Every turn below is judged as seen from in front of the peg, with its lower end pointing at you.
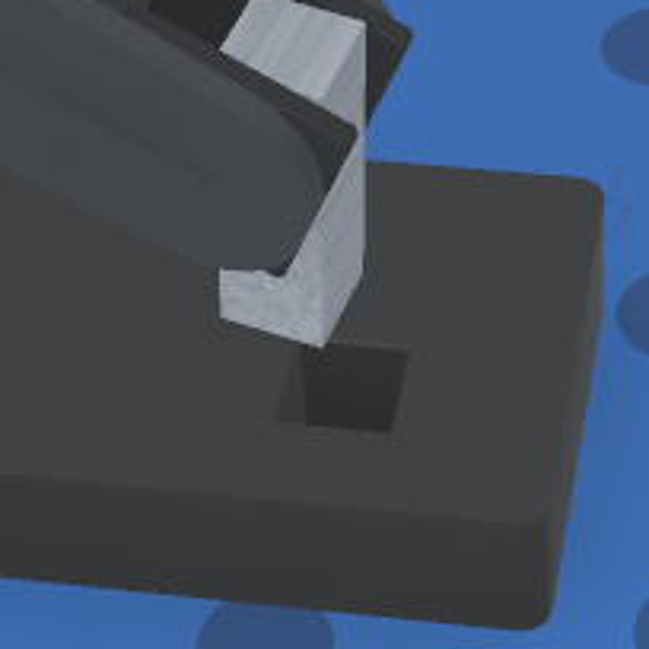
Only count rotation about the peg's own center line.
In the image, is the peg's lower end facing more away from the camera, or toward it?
away
